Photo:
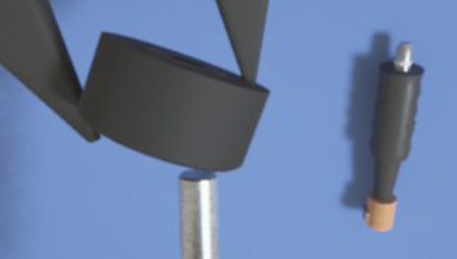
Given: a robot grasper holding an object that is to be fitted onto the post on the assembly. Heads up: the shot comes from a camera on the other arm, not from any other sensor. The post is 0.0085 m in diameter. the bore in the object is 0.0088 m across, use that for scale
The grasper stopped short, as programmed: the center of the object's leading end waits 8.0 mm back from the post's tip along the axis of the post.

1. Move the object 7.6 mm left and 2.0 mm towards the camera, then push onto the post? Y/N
No. That move goes the wrong way. Swing the object's rear end 20.9 degrees left and 2.2 degrees away from the camera, pivoting on its leading end. Shift the object 7.6 mm right and 2.0 mm towards the camera. Then guide it straight on.
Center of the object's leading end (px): (160, 136)
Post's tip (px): (197, 173)
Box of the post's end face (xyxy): [180, 169, 214, 178]
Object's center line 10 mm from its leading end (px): (175, 93)
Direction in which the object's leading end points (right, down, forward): [-0.33, 0.93, 0.17]
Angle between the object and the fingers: 39.2 degrees
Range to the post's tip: 11.1 cm
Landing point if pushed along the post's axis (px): (162, 172)
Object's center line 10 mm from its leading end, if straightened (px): (158, 90)
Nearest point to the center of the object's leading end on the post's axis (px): (196, 137)
